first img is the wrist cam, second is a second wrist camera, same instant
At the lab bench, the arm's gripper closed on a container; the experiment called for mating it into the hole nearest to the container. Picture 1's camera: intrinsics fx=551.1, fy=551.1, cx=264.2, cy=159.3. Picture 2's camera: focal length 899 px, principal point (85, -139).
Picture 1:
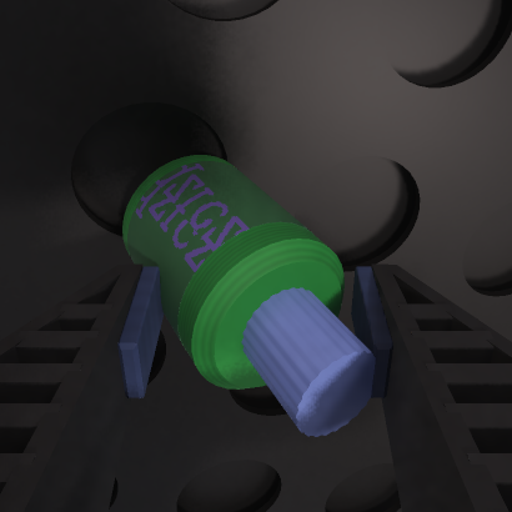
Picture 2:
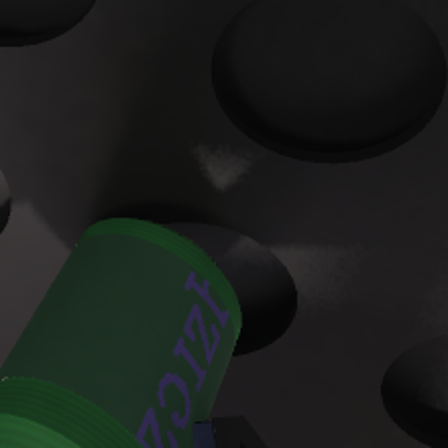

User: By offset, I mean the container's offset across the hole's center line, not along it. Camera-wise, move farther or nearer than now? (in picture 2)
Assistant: Farther
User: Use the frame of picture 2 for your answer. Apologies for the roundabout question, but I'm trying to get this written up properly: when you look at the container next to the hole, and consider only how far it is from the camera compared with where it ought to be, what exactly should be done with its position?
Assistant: Move it farther from the camera
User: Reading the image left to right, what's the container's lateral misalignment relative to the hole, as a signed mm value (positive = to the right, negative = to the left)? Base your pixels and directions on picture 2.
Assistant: -5.0 mm
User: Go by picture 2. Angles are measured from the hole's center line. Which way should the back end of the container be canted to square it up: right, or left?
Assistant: It should be canted right.
